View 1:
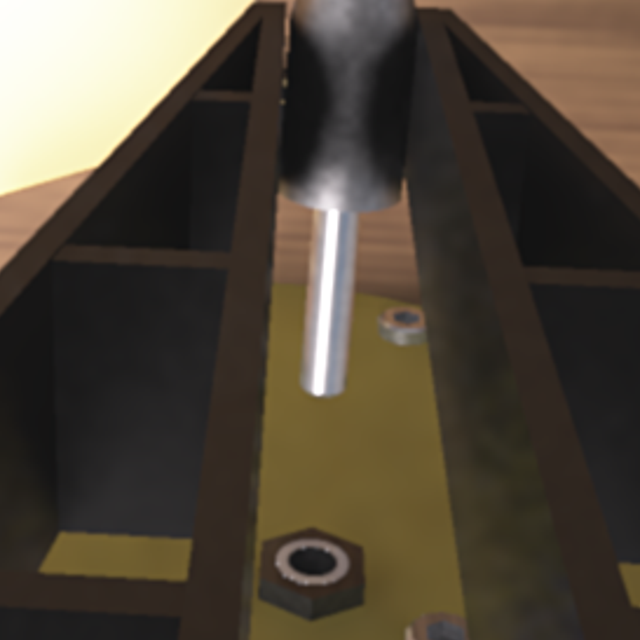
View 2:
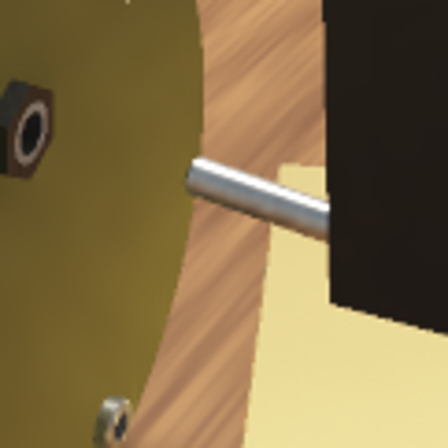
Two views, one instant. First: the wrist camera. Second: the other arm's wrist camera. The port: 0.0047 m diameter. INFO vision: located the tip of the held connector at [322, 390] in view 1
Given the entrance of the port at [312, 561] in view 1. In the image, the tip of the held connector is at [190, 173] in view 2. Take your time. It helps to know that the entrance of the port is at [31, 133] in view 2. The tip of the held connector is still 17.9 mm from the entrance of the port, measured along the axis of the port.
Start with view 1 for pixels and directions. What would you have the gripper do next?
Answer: Tilt the held connector's tail end 5 degrees toward the viewer, pivoting on its tip. Then guide it straight in.
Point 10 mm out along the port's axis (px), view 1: [317, 468]
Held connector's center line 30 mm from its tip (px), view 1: [351, 49]
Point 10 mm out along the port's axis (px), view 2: [119, 155]
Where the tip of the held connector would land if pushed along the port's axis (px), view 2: [31, 132]
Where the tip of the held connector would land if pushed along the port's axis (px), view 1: [312, 562]
